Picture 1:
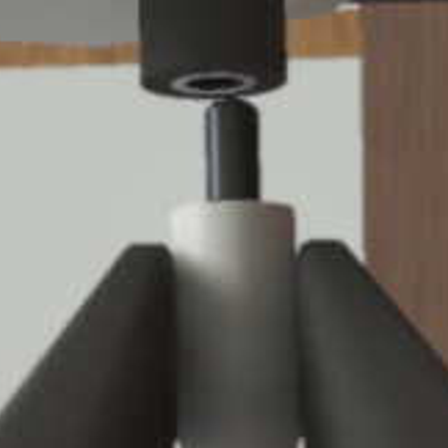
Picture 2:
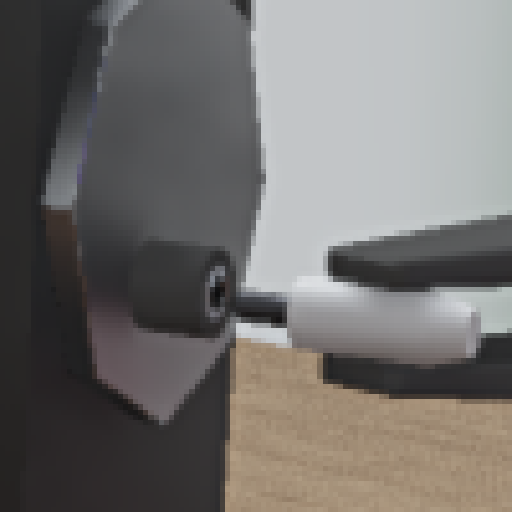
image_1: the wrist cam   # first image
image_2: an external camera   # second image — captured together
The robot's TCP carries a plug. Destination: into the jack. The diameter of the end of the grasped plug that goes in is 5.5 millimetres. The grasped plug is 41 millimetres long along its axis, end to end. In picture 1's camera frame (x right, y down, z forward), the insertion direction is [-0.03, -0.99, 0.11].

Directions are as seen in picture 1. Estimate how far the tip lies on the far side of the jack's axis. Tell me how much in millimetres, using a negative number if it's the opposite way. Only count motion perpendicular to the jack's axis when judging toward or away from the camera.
-2.1
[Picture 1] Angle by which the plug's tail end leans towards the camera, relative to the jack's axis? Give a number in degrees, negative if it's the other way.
1.0
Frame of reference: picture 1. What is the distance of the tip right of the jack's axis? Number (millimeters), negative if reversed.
1.7
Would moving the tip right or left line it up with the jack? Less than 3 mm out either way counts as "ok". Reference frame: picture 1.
ok
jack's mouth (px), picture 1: [214, 83]
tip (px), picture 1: [231, 103]
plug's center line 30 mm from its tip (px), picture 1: [238, 402]
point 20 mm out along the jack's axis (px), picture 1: [219, 277]
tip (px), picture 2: [236, 304]
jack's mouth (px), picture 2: [216, 293]
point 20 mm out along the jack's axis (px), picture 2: [332, 308]
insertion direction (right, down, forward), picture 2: [-0.97, -0.15, 0.21]
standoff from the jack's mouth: 2.6 mm
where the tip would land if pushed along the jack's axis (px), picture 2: [221, 302]
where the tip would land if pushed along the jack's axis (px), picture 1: [230, 77]
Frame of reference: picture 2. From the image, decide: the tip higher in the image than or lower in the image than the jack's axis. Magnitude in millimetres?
lower, 1.4 mm
